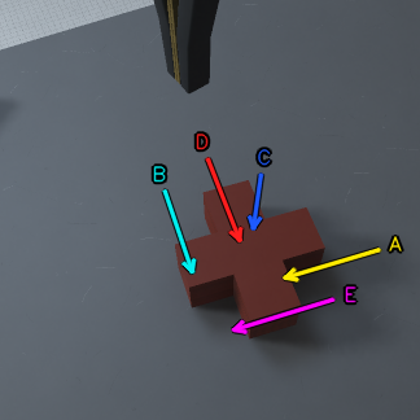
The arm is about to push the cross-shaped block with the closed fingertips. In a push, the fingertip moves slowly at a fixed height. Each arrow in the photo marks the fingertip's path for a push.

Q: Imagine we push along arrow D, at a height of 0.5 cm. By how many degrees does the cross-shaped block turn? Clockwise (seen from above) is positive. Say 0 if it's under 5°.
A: 0

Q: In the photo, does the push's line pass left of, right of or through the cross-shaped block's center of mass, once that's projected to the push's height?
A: Through it

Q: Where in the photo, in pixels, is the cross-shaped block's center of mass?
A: (248, 257)

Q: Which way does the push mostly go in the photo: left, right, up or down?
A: down

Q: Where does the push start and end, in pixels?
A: From (208, 159) to (239, 240)
